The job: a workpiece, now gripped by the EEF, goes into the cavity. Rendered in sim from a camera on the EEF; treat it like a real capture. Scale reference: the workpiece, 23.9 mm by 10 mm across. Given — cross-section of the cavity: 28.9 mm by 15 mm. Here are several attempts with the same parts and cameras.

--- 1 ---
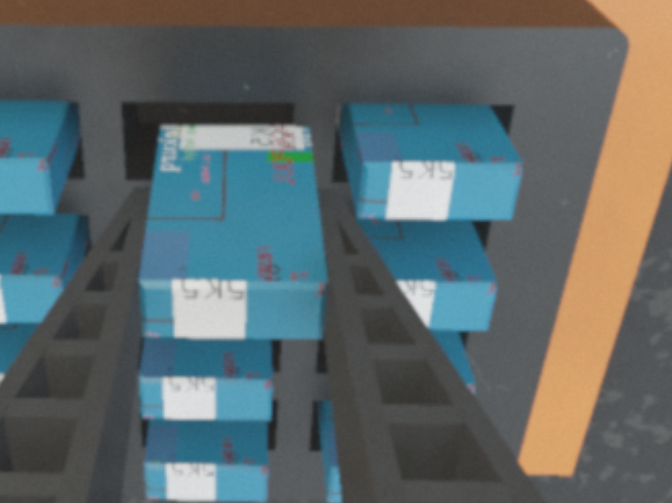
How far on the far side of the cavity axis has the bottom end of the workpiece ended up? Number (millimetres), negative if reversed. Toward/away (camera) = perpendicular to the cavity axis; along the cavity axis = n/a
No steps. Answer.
-1
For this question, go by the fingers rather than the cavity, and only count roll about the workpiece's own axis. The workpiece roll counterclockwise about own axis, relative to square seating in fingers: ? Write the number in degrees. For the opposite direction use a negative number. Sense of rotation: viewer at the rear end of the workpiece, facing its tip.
0
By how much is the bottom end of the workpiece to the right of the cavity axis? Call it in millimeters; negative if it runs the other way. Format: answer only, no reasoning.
+5
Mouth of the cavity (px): [207, 142]
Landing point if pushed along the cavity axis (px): [234, 139]
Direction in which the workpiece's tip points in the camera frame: [0.04, -0.60, 0.80]
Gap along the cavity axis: 4 mm

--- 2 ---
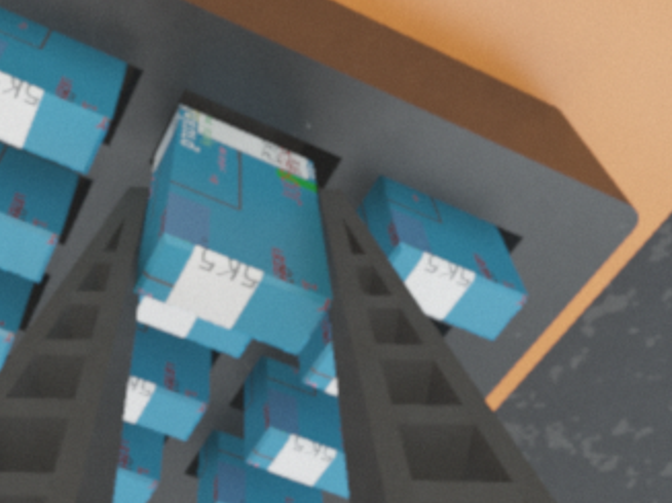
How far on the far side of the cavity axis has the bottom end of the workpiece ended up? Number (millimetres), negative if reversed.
-1
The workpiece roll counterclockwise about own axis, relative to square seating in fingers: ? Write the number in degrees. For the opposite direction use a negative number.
-25
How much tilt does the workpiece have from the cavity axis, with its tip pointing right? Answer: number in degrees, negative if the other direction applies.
0
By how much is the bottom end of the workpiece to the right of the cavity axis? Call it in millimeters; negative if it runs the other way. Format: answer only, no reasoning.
-2
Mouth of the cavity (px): [245, 160]
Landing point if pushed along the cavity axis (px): [233, 156]
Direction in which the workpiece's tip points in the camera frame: [0.03, -0.53, 0.85]
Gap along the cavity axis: 0 mm

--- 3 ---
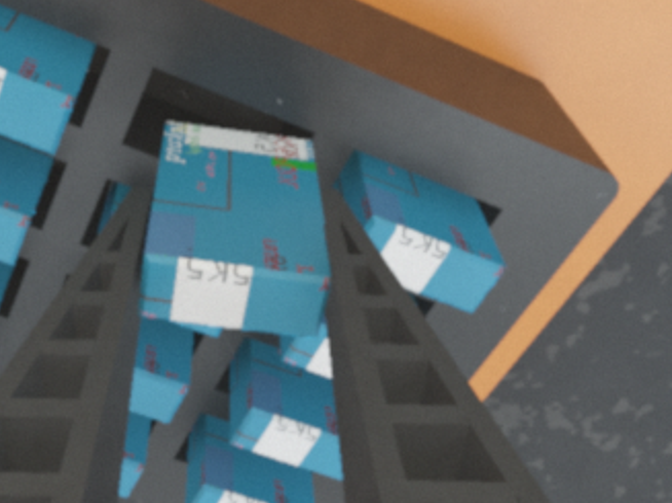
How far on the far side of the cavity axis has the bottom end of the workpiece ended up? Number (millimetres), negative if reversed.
+3
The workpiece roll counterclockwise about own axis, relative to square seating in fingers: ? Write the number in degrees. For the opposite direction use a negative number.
-8
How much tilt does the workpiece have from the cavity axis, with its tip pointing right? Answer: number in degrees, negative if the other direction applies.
0
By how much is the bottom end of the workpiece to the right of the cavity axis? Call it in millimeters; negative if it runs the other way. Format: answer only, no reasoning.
+3
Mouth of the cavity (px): [217, 138]
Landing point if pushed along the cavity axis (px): [234, 152]
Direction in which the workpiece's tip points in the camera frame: [0.04, -0.53, 0.85]
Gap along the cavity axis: 1 mm

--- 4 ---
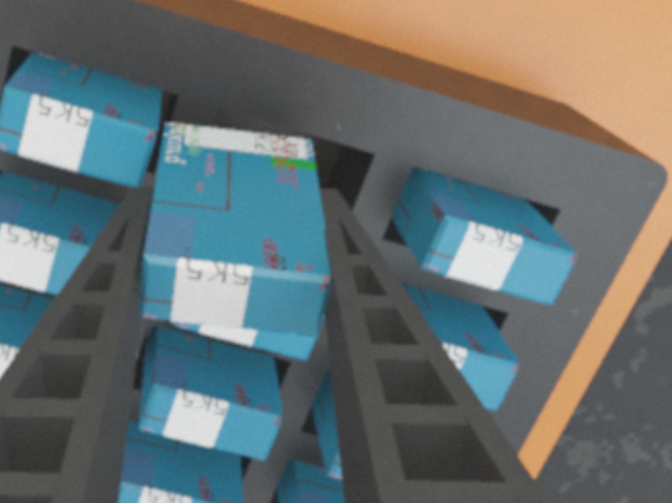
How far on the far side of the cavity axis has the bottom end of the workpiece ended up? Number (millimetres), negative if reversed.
-7
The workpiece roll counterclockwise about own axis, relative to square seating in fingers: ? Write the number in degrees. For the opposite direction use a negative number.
-7
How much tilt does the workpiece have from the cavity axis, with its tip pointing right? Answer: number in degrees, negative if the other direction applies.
+5
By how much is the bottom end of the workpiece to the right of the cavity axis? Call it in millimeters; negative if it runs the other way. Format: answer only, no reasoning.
-8
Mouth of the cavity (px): [283, 169]
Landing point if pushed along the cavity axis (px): [232, 143]
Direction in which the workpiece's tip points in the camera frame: [0.04, -0.53, 0.85]
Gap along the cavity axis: 7 mm

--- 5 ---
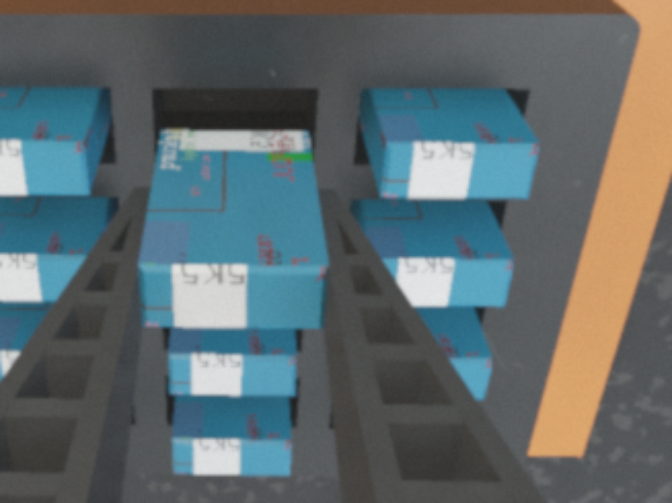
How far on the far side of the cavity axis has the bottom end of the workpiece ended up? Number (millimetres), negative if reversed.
0
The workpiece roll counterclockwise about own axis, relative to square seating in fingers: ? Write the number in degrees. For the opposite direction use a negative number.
0
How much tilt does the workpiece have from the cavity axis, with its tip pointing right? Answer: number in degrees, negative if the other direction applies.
0
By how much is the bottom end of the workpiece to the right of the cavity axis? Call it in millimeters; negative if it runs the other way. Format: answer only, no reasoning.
0
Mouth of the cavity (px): [234, 127]
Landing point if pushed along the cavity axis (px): [234, 127]
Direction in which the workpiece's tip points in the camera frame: [0.04, -0.53, 0.85]
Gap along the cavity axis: 11 mm

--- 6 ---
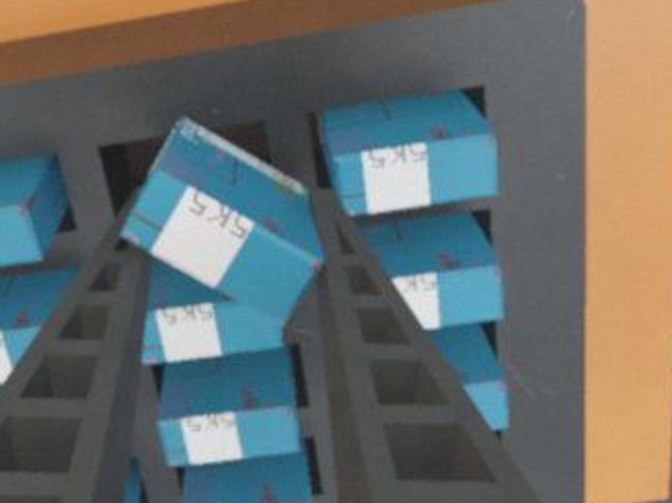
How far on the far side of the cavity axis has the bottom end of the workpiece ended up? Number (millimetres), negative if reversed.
-2
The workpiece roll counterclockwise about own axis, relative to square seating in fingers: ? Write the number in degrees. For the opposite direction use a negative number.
-30
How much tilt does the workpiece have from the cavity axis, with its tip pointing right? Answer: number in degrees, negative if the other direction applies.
+1
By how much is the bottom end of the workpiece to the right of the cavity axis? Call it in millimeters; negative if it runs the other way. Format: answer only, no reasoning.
+7
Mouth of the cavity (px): [188, 173]
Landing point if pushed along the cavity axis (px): [229, 169]
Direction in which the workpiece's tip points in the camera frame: [0.06, -0.29, 0.95]
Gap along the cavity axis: 3 mm

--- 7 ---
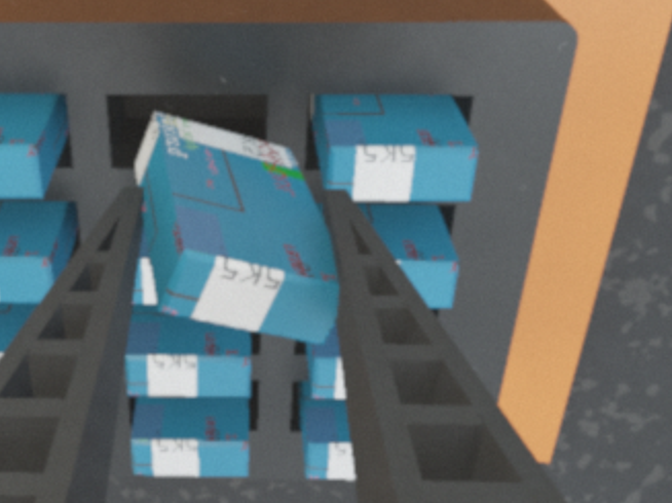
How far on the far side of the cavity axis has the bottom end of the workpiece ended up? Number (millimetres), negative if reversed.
-3
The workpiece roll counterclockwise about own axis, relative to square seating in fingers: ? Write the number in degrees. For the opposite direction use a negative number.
-21
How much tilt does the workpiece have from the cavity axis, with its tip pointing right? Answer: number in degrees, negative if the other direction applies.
-10
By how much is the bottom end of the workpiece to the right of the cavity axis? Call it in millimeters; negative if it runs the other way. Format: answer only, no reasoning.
+5
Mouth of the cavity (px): [187, 132]
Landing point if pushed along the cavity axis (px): [214, 120]
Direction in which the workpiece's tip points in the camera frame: [-0.14, -0.55, 0.83]
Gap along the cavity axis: 14 mm

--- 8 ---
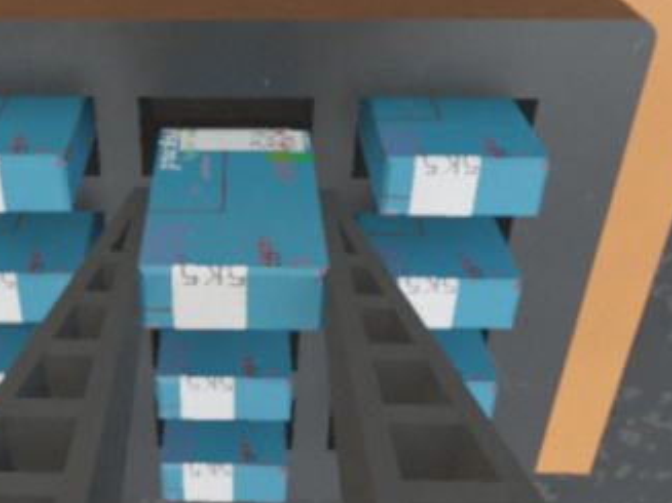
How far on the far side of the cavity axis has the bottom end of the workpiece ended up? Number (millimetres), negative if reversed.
+2
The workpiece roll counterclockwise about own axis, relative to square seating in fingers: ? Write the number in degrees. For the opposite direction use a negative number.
0
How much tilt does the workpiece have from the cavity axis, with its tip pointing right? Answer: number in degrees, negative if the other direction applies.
0
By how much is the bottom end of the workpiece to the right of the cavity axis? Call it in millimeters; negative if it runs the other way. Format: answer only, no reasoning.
+2
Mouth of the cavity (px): [225, 138]
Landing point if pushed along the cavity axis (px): [234, 149]
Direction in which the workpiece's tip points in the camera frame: [0.04, -0.54, 0.84]
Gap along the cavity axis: 2 mm
